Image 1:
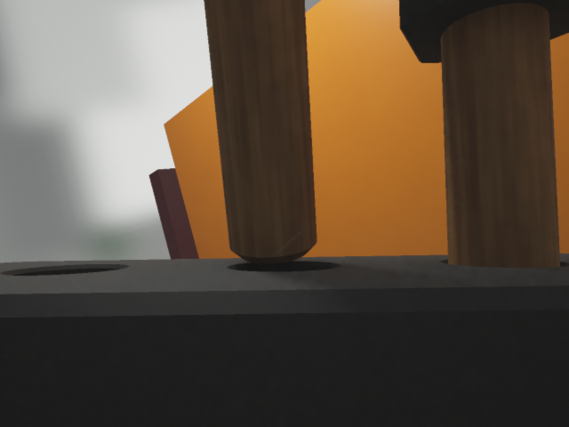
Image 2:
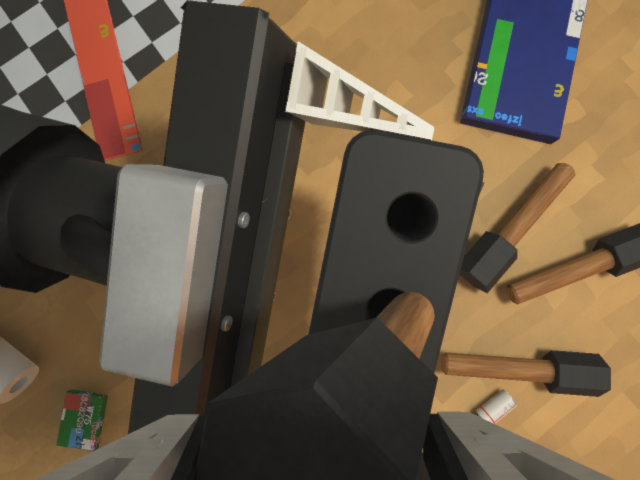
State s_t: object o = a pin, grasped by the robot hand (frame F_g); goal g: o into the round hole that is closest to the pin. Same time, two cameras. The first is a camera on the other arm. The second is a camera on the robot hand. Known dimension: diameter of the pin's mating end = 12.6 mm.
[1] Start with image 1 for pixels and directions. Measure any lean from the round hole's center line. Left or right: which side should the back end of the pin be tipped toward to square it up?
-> Right
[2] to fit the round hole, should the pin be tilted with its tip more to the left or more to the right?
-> left
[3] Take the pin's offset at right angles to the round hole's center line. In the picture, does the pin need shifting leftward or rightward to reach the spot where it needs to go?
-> It needs shifting rightward.
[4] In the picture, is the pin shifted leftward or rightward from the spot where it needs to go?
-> It's shifted leftward.
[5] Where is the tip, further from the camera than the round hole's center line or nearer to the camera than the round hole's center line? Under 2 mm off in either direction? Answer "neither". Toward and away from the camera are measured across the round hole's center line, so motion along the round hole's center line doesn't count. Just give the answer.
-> further
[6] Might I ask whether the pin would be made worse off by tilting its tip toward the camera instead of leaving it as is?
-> No
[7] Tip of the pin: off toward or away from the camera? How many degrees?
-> Away, 15°
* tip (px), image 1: (274,251)
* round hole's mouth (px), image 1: (284,265)
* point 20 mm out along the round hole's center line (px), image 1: (281,112)
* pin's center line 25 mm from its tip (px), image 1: (259,69)
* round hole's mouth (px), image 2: (390,312)
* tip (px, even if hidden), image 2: (412,313)
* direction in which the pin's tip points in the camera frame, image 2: [0.33, -0.04, 0.94]
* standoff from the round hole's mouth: 1.5 mm
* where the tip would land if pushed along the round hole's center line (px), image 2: (411,311)
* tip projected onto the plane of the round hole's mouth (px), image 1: (274,262)
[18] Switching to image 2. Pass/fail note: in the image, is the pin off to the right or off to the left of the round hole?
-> Off to the right
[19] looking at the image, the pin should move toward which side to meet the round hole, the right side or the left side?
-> the left side
